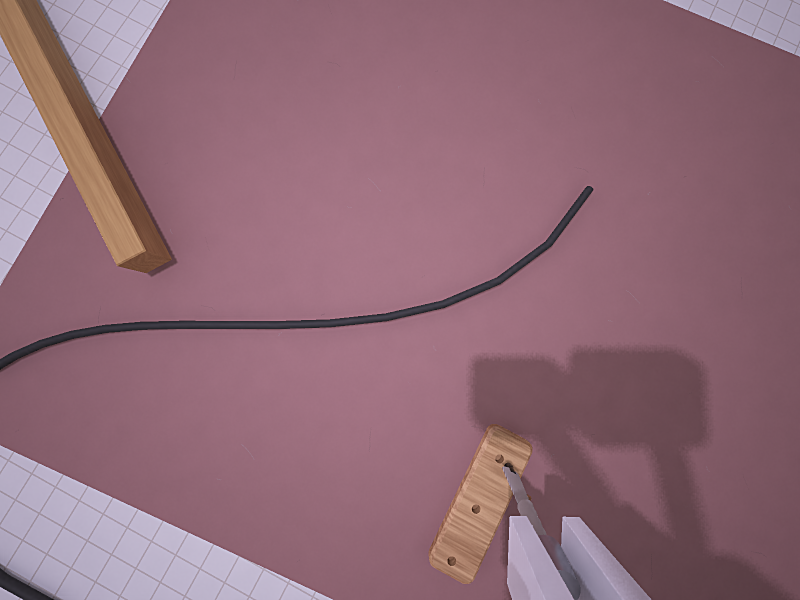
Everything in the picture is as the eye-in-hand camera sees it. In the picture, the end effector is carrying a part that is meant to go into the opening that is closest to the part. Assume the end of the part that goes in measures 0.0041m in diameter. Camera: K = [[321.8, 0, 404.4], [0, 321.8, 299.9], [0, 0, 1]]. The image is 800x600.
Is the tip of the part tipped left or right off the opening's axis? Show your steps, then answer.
Tip at (508, 466)
30 mm back along its center line: (526, 509)
If it were straight, that would be at (534, 498)
The difference has a component of 8.5 px left
At about 2.56 px/mm, that's 8.5 / 2.56 = 3.3 mm
Its back end leans asin(3.3 / 30) = 6° that way, so its tip points right
So: right
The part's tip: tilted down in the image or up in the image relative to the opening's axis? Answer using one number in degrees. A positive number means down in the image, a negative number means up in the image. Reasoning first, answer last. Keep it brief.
Tip at (508, 466)
30 mm back along its center line: (526, 509)
If it were straight, that would be at (534, 498)
The difference has a component of 11.6 px down in the image
At about 2.75 px/mm, that's 11.6 / 2.75 = 4.2 mm
Its back end leans asin(4.2 / 30) = 8° that way, so its tip points up in the image
So: -8
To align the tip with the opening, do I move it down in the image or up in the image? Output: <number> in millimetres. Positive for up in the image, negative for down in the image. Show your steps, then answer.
Tip at (508, 466), opening at (499, 458)
Gap along the axis ≈ 6.3 mm
Pushed straight in, it lands at (503, 461)
Its miss has a component of 2.6 px down in the image
Scale that way ≈ 2.1 px/mm
Offset = 2.6 / 2.1 = 1.2 mm
So: 1.2
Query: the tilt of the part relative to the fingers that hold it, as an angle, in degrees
6 deg
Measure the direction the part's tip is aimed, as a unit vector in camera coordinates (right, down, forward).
[0.09, -0.04, 1.00]
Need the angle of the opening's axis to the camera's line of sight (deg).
26 deg
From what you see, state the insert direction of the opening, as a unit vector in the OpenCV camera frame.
[-0.02, 0.11, 0.99]
